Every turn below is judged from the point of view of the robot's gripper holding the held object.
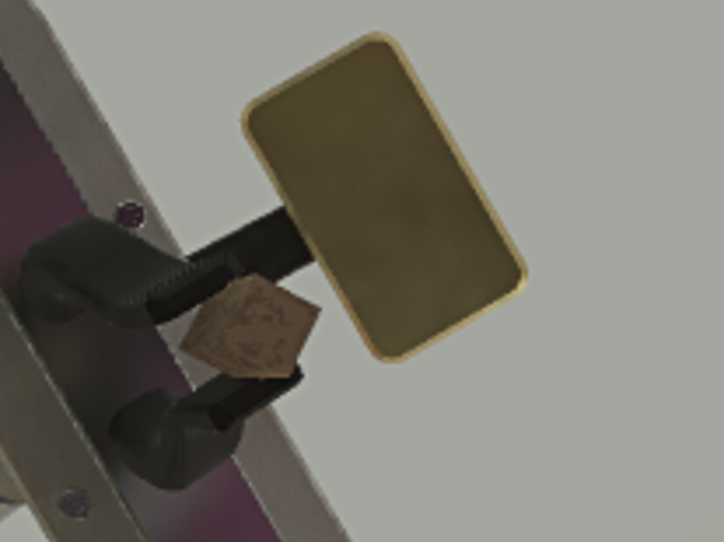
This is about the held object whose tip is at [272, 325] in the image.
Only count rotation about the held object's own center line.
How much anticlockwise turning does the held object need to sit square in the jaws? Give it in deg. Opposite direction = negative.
32
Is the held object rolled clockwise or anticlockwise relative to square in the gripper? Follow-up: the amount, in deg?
32 degrees clockwise
